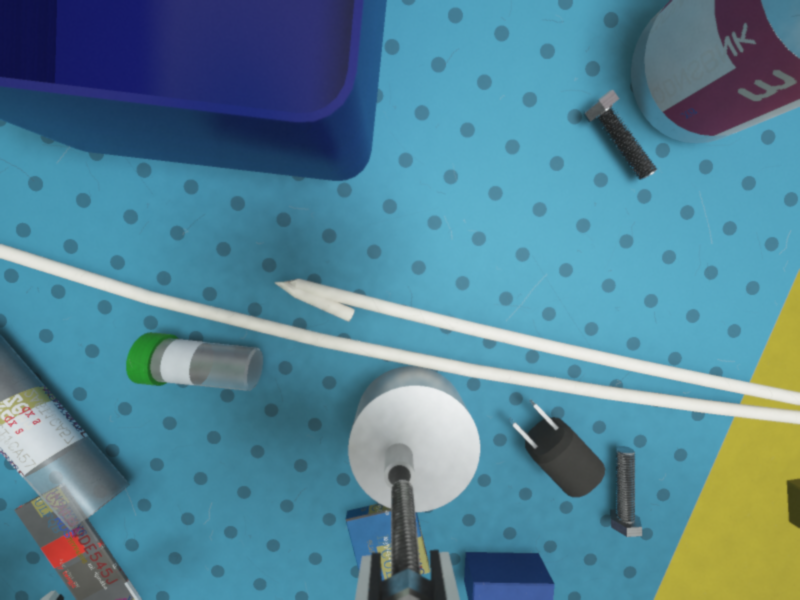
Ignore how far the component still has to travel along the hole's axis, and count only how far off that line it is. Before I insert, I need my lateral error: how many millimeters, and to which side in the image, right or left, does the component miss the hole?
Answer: 0.9 mm, right

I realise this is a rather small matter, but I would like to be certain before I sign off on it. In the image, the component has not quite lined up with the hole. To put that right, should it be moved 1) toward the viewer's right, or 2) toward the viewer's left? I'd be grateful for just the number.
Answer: 2

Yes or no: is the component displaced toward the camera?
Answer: No

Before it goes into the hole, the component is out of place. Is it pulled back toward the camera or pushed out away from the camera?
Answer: Pushed out

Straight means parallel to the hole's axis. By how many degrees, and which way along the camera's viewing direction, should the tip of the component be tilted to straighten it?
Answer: 5° away from the camera

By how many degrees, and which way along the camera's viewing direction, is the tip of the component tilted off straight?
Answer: 5° toward the camera
